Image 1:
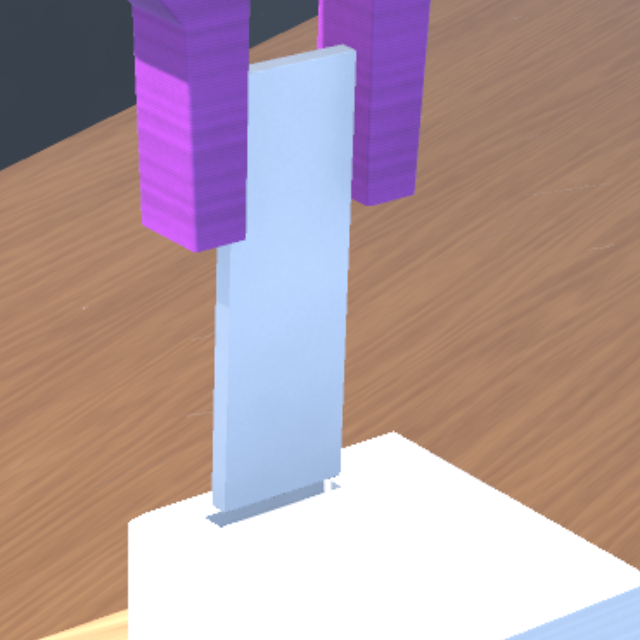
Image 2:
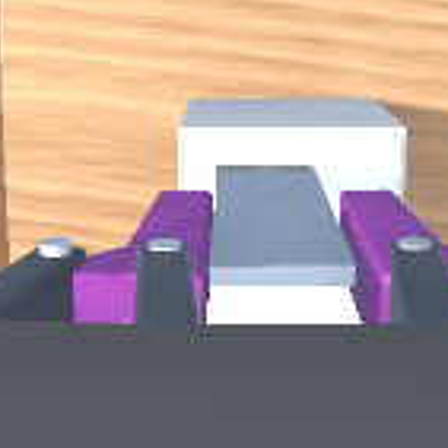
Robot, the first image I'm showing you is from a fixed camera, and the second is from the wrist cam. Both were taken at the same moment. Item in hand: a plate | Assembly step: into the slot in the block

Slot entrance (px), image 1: [273, 501]
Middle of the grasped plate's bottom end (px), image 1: [276, 490]
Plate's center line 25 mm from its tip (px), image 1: [280, 351]
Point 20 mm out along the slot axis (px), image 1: [276, 391]
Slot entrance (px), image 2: [265, 173]
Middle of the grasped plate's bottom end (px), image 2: [266, 177]
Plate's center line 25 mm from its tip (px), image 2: [270, 202]
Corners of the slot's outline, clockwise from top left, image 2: [214, 164], [316, 164], [316, 182], [214, 183]
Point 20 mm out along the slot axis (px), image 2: [268, 192]
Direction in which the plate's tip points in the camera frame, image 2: [-0.01, -0.13, 0.99]
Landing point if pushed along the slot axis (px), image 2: [266, 175]
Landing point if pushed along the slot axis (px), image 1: [276, 502]
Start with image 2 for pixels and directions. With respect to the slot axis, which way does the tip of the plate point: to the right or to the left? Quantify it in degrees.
0 deg
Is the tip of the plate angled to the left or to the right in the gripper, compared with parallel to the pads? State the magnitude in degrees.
0 deg
